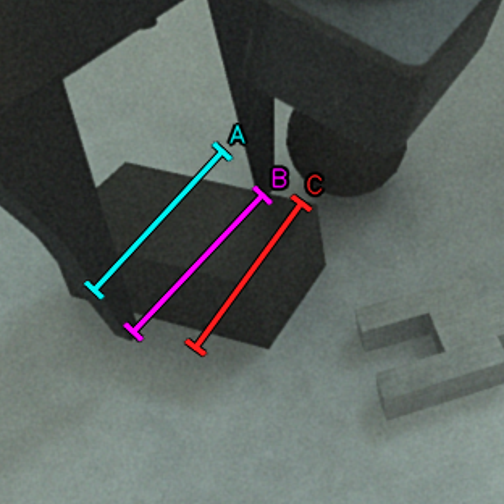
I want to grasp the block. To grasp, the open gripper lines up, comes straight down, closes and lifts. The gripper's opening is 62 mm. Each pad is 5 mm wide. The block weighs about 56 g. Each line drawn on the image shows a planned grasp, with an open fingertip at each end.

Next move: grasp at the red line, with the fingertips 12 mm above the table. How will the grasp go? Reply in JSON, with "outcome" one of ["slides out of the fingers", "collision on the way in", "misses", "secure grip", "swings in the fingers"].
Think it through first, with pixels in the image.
Open fingertips: (195, 347) and (301, 203)
Way in: clear.
The fingers overlap it by 13 mm from their tips.
Width at the pads: 35 mm
Once gripped, the pads press on it head-on.
Weight: about 56 g
Center of mass: (193, 250), 21 mm horizontally from the middle of where it's gripped
The pads can hold that.
Answer: {"outcome": "secure grip"}
